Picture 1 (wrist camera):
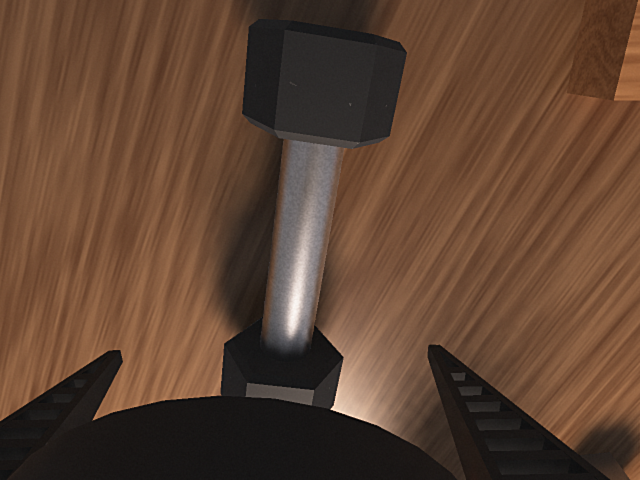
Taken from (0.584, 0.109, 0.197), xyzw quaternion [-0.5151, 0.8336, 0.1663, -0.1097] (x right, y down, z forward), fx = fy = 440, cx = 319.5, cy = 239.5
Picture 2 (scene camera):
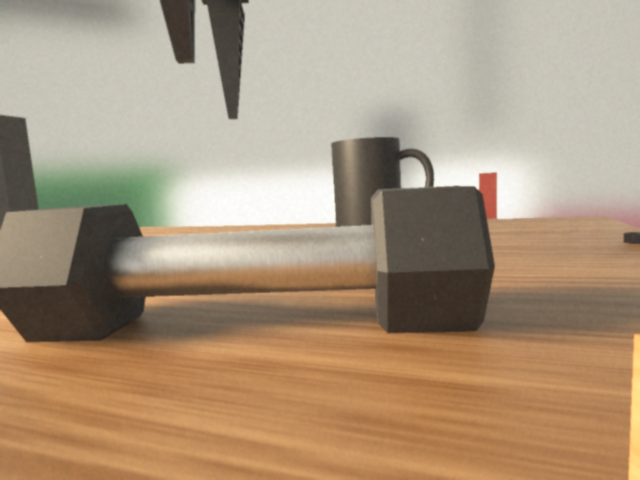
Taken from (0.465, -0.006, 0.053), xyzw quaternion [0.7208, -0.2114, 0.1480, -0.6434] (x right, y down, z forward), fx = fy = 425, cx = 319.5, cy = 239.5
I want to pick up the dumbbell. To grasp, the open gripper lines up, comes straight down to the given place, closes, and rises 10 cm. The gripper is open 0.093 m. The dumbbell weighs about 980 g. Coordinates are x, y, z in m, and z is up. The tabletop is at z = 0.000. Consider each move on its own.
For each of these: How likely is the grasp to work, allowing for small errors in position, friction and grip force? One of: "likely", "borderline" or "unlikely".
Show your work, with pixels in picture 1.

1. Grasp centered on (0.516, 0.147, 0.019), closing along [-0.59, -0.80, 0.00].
Open fingertips: (202, 228) and (410, 261)
Their height above the table: 0.019 m
Way in: clear.
The fingers overlap it by 0.017 m from their tips.
Width at the pads: 0.023 m
Once gripped, the pads press on it head-on.
Weight: about 980 g
Center of mass: (298, 249), 0.001 m horizontally from the middle of where it's gripped
The pads can hold that.
Answer: likely

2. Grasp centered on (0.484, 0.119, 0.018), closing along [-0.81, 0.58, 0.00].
Open fingertips: (374, 357) and (420, 178)
Their height above the table: 0.018 m
Way in: clear.
Between the pads: nothing. They close 0.015 m to the side of it.
Answer: unlikely

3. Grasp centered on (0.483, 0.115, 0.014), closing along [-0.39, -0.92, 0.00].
Open fingertips: (301, 277) and (500, 265)
Their height above the table: 0.014 m
Way in: a finger hits the dumbbell at (291, 303).
Answer: unlikely

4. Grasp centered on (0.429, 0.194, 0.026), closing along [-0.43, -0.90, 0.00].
Open fingertips: (213, 429) and (393, 425)
Their height above the table: 0.026 m
Way in: clear.
Between the pads: nothing. They close 0.009 m to the side of it.
Answer: unlikely

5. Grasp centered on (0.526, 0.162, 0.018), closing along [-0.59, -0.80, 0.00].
Open fingertips: (160, 223) and (370, 256)
Their height above the table: 0.018 m
Way in: clear.
The fingers overlap it by 0.018 m from their tips.
Width at the pads: 0.024 m
Once gripped, the pads press on it head-on.
Weight: about 980 g
Center of mass: (298, 249), 0.001 m horizontally from the middle of where it's gripped
The pads can hold that.
Answer: likely
